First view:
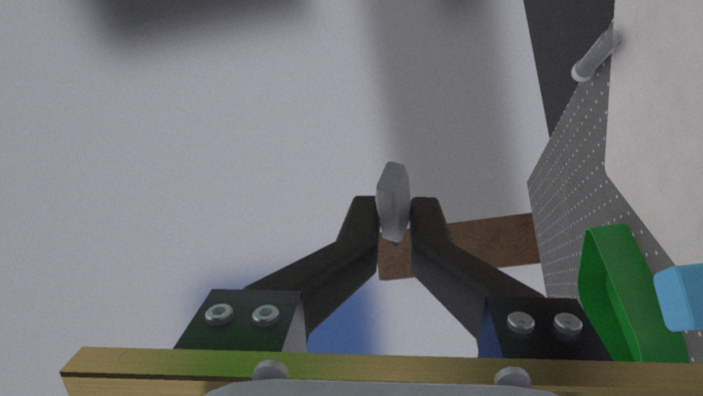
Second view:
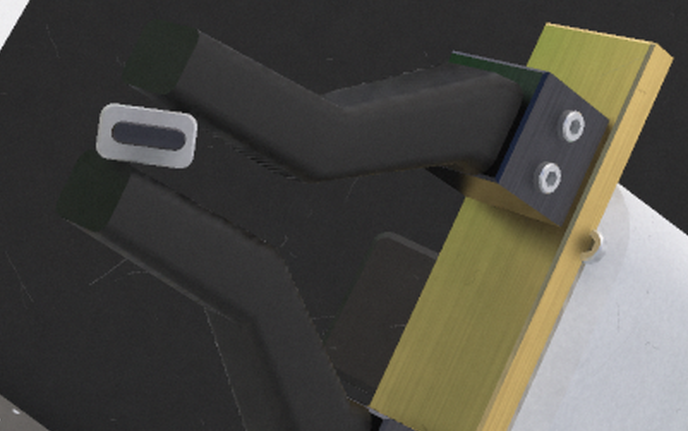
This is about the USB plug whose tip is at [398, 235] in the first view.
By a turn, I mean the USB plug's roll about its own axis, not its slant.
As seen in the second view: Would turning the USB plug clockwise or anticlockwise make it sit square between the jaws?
clockwise
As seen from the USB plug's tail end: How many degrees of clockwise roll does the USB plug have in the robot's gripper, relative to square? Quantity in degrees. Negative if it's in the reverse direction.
+19
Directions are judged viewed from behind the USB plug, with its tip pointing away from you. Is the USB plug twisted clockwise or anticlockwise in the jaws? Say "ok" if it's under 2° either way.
clockwise
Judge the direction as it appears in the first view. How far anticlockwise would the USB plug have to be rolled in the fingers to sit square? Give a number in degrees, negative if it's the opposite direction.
+19
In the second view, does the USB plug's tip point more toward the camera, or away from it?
toward
